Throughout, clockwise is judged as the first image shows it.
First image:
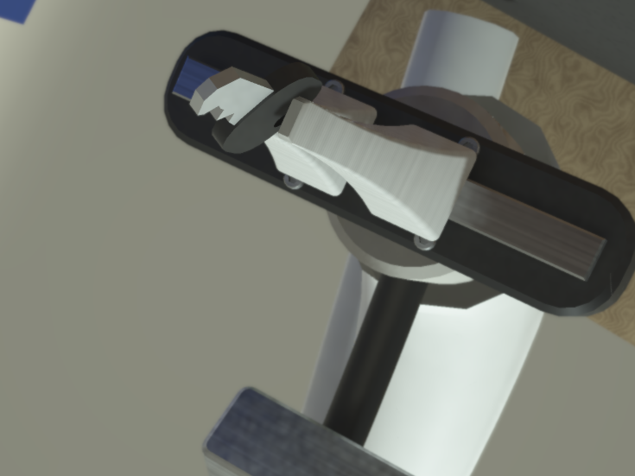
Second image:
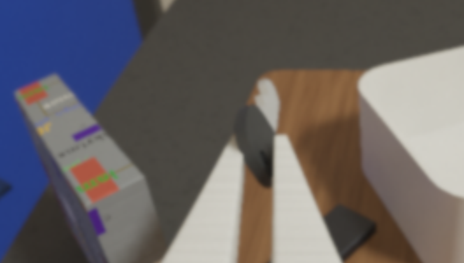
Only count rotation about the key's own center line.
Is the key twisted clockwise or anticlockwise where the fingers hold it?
clockwise
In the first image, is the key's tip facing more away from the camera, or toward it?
toward
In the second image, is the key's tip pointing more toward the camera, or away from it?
away
